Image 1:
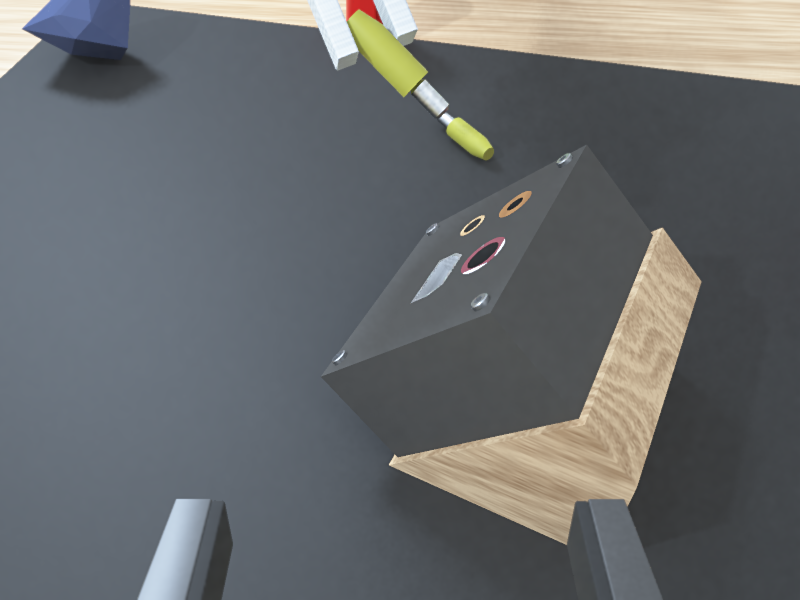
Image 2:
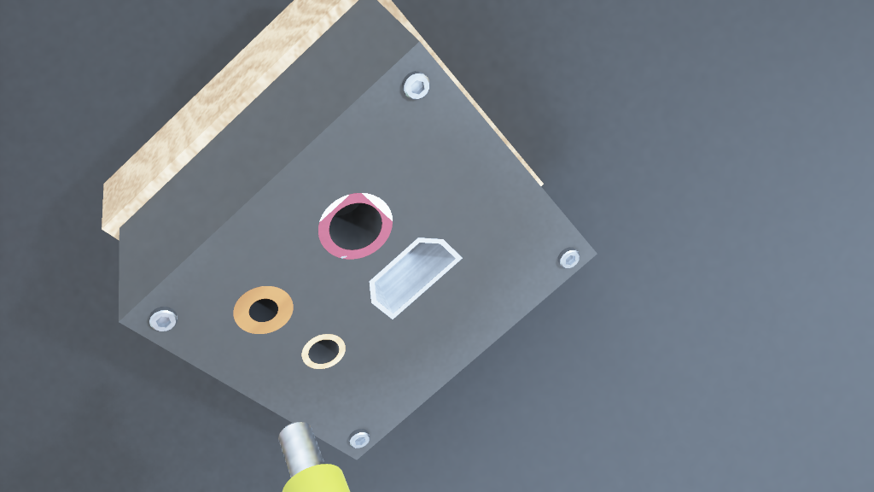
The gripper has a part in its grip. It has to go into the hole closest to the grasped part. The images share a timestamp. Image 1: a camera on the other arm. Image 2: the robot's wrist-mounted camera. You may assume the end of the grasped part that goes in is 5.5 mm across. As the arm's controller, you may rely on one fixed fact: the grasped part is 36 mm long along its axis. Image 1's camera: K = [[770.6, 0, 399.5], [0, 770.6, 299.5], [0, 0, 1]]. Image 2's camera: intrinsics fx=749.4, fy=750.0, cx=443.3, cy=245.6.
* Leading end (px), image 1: (444, 113)
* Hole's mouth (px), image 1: (515, 204)
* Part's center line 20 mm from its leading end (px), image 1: (392, 60)
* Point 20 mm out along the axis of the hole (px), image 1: (473, 150)
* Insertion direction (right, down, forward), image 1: [0.63, 0.72, 0.28]
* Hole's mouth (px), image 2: (263, 310)
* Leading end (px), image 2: (293, 430)
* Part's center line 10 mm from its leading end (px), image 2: (311, 479)
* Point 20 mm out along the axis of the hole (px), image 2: (280, 376)
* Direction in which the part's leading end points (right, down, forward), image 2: [-0.41, -0.59, 0.70]
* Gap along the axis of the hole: 33.3 mm
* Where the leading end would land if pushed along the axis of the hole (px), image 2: (263, 310)
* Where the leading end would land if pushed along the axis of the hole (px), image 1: (515, 204)
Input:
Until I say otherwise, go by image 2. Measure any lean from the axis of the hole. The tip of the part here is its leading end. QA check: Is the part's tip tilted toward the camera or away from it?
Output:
The tip is tilted 7° toward the camera.
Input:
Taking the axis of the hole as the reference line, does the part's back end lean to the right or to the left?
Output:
Right
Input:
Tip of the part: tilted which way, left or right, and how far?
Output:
4° to the left
